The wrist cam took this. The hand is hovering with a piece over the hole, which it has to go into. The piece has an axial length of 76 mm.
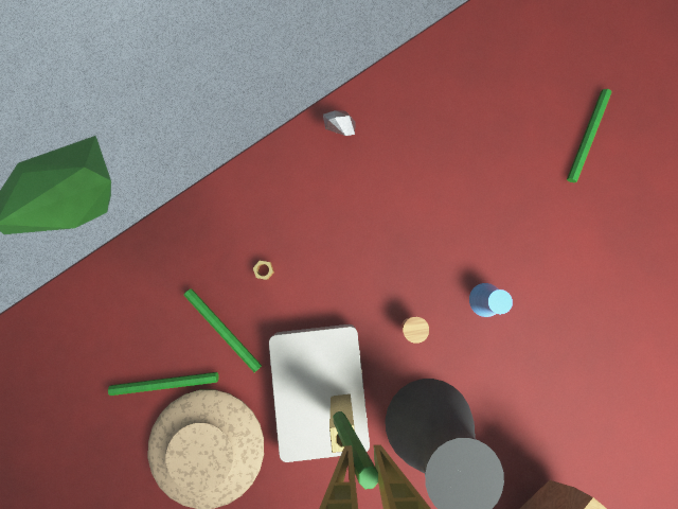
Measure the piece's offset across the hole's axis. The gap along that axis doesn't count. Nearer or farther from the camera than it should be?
nearer
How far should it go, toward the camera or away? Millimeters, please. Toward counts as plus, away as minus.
-13 mm
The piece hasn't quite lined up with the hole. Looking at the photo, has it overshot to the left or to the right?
It has overshot to the left.
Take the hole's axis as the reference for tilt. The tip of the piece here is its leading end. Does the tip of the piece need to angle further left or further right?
Further right
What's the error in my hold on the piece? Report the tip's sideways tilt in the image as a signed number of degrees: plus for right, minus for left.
-7.2°
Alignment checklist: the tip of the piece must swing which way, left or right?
right
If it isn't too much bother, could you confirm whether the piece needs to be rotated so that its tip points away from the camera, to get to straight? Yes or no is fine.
No
